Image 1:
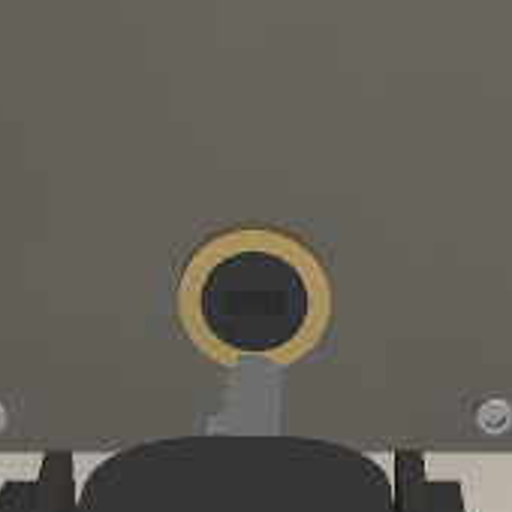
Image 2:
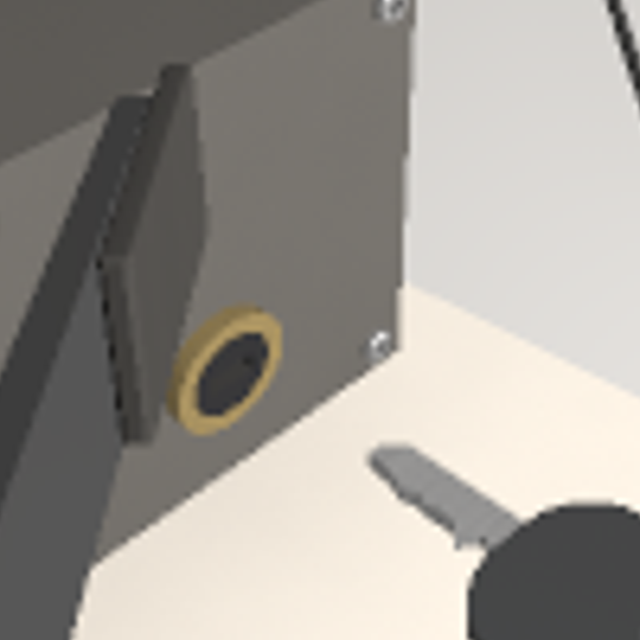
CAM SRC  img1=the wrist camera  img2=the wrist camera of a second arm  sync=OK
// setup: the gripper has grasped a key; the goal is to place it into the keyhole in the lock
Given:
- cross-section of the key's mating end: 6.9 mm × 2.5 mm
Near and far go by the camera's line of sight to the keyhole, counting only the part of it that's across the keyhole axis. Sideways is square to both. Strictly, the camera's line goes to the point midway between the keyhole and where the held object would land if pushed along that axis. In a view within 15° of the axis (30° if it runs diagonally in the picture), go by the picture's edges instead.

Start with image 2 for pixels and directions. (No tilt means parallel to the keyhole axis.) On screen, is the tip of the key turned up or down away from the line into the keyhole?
down

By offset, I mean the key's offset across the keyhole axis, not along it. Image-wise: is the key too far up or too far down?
Too far up

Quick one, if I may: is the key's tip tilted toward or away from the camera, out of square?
Away

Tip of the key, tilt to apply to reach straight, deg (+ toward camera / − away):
3°

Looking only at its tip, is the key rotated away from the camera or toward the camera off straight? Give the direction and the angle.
Away from the camera, 3°

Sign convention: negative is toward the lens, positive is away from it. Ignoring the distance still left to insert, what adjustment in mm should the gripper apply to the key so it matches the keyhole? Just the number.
3.4
